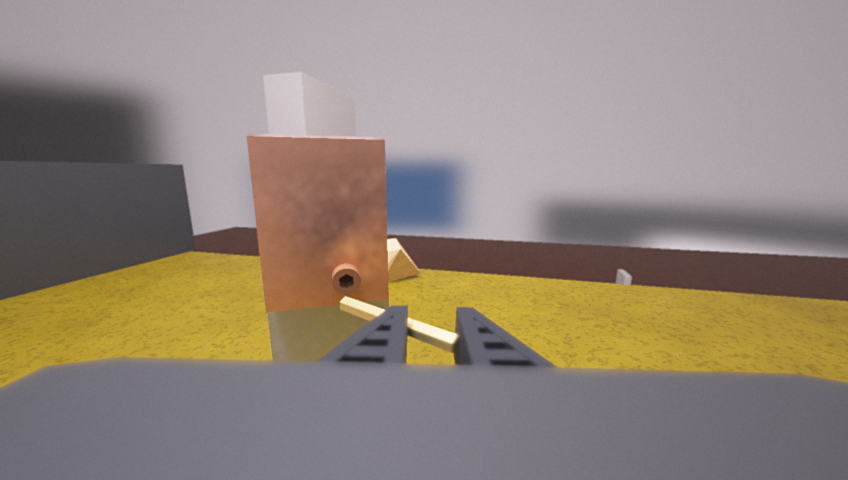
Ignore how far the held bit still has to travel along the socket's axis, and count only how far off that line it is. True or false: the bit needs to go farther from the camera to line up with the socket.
False
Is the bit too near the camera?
No
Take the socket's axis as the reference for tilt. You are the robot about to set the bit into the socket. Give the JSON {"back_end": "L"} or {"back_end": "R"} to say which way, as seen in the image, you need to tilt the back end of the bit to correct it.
{"back_end": "L"}
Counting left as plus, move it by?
-1.4 mm
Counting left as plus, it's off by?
1.4 mm
